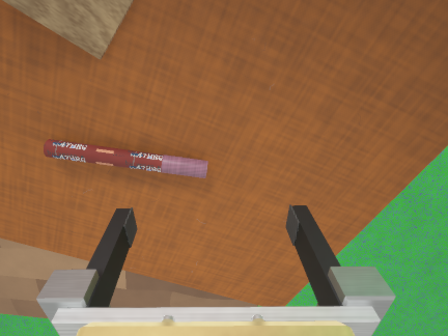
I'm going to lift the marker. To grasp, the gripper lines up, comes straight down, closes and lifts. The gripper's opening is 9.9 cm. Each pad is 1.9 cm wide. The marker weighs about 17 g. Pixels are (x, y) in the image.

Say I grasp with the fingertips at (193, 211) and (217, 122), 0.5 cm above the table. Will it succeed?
Yes.
